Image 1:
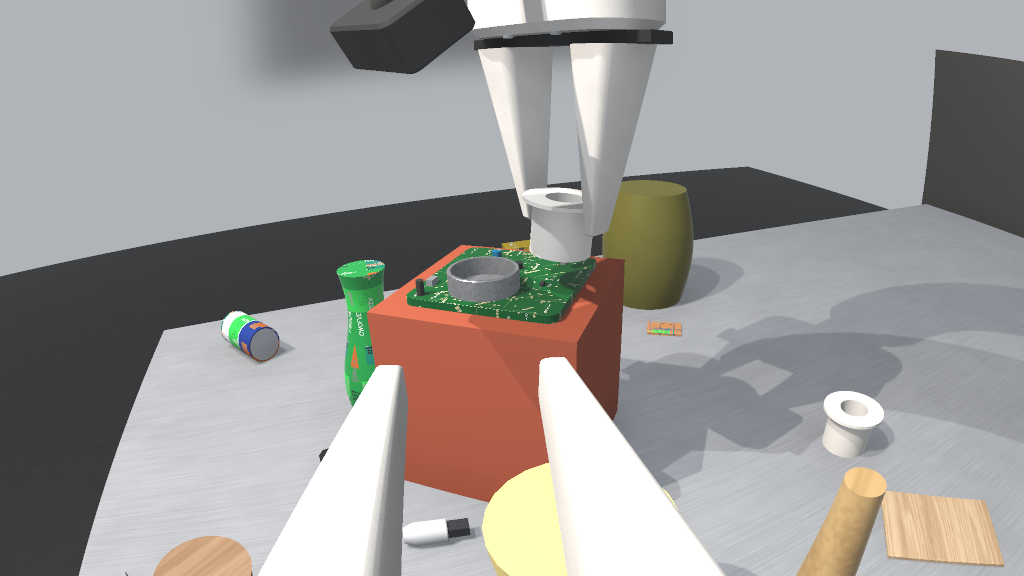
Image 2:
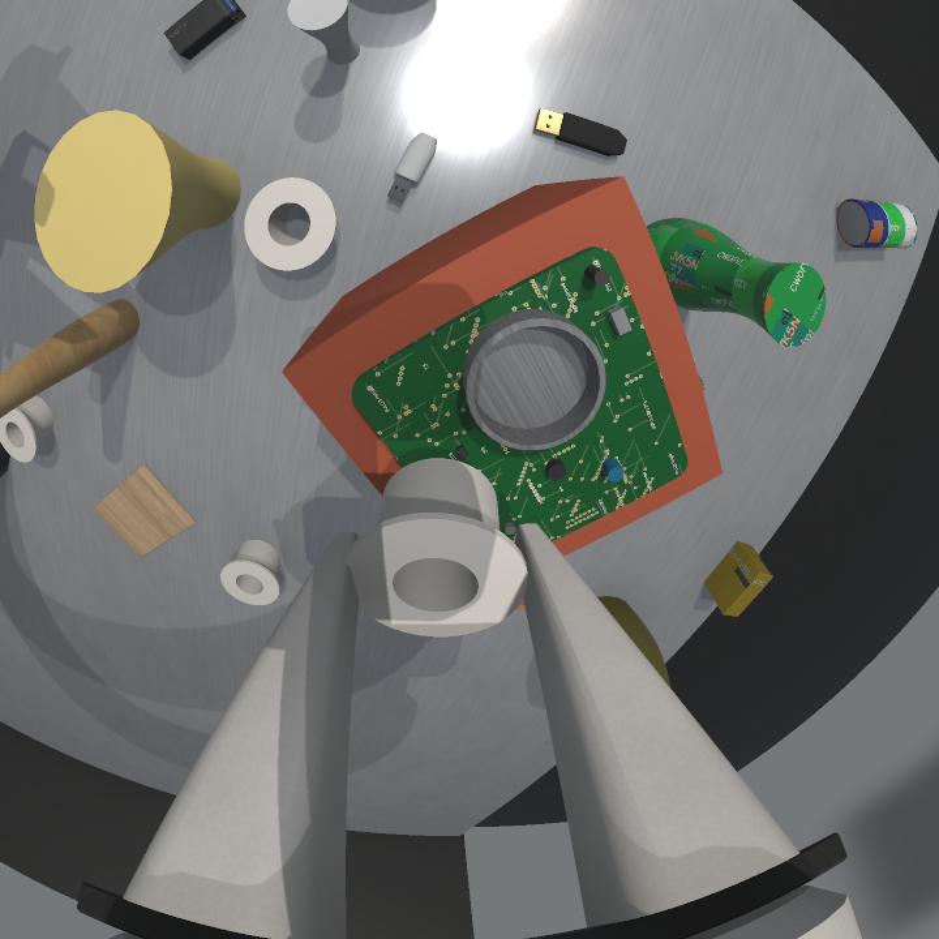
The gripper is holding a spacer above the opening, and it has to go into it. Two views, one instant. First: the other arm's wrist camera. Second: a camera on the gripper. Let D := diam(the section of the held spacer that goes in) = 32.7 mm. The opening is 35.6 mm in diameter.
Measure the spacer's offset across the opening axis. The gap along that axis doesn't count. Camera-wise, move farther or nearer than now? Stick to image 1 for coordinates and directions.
Farther
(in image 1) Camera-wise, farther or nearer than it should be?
Nearer
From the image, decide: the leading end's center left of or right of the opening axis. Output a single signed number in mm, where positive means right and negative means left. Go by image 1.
41.8
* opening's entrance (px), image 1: (482, 268)
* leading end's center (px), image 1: (560, 251)
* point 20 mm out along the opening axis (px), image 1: (480, 232)
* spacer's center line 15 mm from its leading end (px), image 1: (562, 224)
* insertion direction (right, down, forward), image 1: [0.04, 0.92, 0.38]
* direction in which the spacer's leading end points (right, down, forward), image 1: [-0.06, 0.92, 0.39]
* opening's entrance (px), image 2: (538, 388)
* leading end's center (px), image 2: (439, 505)
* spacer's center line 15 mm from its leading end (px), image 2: (437, 542)
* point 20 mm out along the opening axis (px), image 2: (556, 421)
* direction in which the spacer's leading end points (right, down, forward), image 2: [-0.01, -0.59, 0.80]
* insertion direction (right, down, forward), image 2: [-0.09, -0.54, 0.84]
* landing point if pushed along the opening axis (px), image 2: (438, 487)
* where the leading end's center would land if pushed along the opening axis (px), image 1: (560, 266)
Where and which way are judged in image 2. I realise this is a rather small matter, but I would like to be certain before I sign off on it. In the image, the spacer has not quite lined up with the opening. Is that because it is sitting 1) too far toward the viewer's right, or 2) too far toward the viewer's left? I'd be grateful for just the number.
2
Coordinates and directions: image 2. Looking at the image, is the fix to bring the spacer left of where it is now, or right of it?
The fix is to bring it right.
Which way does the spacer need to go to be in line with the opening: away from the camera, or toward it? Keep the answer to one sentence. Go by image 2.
It needs to go toward the camera.
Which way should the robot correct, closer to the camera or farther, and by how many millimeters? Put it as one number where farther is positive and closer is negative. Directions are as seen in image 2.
-23.9 mm
